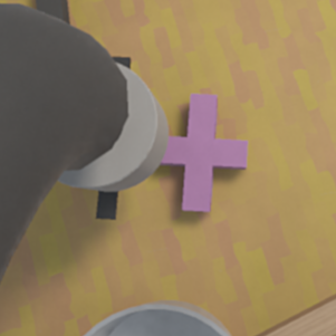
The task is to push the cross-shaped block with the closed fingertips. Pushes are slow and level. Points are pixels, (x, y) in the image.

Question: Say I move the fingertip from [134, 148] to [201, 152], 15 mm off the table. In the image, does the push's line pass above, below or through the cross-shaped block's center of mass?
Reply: Through it

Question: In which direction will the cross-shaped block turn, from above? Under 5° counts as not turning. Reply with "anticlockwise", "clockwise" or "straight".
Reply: straight
